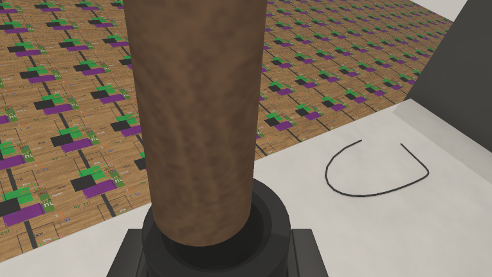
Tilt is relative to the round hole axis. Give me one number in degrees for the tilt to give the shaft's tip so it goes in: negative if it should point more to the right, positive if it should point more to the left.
-1.9°
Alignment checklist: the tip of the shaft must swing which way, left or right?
right
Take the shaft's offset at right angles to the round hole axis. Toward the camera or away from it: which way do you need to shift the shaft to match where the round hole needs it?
Toward
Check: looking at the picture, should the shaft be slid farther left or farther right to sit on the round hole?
Farther right
